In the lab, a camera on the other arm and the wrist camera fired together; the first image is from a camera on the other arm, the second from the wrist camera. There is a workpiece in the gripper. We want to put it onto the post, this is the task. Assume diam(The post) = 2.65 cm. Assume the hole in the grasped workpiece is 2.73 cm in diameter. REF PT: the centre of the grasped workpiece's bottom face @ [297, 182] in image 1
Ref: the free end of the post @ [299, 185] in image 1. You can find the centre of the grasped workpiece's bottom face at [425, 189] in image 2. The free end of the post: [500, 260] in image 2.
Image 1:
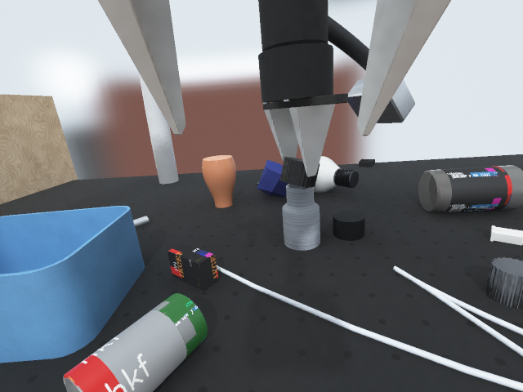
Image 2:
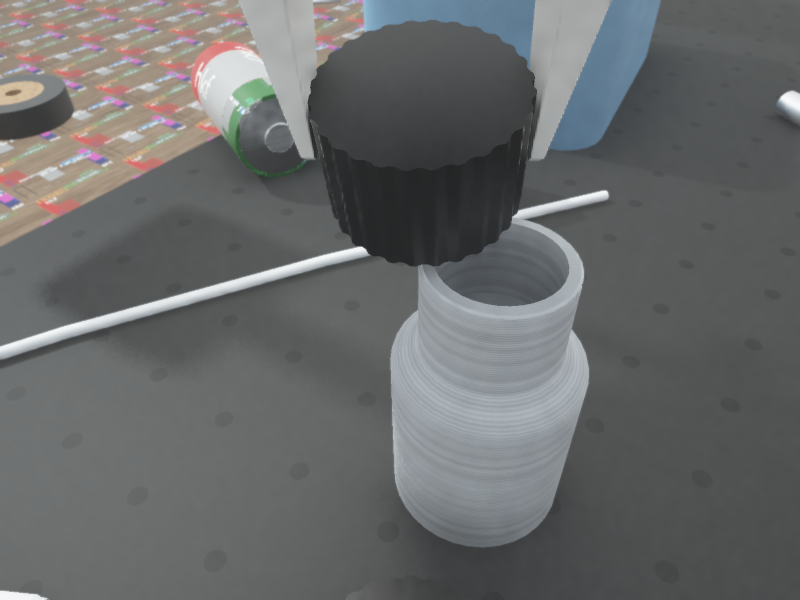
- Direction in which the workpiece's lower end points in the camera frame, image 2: [0.06, 0.54, 0.84]
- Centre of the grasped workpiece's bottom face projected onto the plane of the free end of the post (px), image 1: [297, 190]
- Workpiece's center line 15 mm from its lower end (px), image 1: [300, 166]
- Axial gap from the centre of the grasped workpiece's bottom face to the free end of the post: 6.9 mm

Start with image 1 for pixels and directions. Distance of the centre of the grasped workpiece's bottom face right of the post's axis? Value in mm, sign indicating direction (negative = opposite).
-1.9
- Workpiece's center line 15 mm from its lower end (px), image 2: [421, 118]

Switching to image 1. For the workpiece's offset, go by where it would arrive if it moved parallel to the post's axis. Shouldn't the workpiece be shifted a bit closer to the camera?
No

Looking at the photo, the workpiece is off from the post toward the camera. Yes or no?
Yes
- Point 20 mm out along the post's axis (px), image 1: [298, 164]

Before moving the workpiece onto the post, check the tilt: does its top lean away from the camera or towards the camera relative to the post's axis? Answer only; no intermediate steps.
Away

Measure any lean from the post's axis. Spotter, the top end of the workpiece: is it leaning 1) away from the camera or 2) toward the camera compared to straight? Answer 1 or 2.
1
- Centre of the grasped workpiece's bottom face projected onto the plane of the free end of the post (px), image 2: [424, 223]

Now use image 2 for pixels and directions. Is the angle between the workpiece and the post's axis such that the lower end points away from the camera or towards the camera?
Away

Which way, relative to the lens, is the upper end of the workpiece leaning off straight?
Toward the lens
